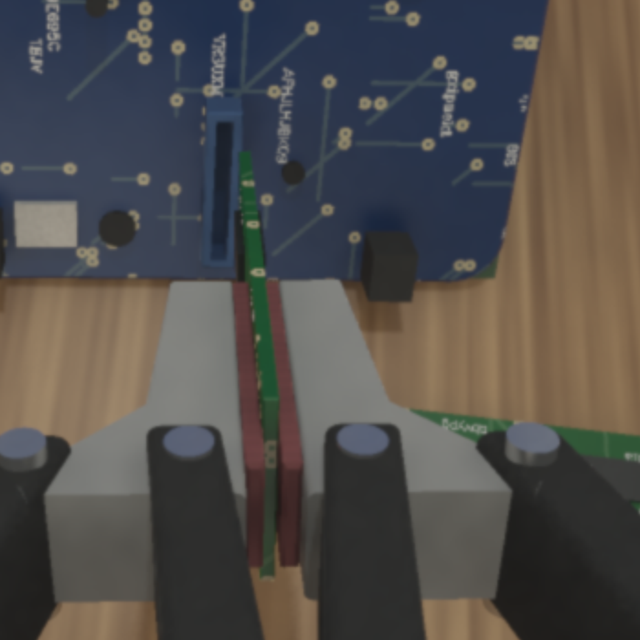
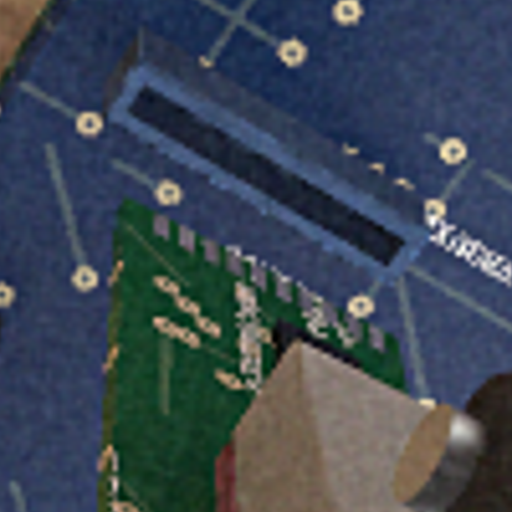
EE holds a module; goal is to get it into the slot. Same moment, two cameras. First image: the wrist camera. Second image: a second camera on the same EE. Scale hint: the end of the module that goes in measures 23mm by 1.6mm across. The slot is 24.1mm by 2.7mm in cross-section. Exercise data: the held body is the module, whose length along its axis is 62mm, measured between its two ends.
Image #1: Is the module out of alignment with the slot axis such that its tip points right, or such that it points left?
right
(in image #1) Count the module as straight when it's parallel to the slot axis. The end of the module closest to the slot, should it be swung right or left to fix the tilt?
It should be swung left.
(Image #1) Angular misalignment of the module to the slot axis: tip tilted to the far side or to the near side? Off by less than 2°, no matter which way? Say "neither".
neither
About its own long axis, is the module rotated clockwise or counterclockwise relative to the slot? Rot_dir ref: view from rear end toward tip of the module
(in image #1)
counterclockwise
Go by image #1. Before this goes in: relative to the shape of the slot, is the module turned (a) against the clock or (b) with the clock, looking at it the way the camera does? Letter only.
a
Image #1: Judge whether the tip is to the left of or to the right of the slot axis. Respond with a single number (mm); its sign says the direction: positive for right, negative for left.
+3
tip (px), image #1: [244, 222]
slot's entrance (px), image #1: [221, 193]
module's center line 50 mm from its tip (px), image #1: [262, 422]
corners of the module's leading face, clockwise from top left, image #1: [239, 150], [250, 150], [248, 290], [238, 290]
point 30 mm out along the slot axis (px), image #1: [234, 286]
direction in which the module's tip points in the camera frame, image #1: [0.01, -0.48, 0.88]
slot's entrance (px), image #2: [268, 177]
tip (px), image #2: [258, 275]
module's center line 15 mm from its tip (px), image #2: [265, 369]
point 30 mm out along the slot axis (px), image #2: [273, 364]
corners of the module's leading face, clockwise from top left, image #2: [125, 194], [397, 336], [385, 353], [115, 212]
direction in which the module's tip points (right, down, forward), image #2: [0.01, -0.48, 0.88]
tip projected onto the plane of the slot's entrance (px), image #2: [257, 207]
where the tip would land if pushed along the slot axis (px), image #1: [238, 190]
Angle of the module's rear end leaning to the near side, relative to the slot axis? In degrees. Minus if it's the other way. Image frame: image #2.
+1
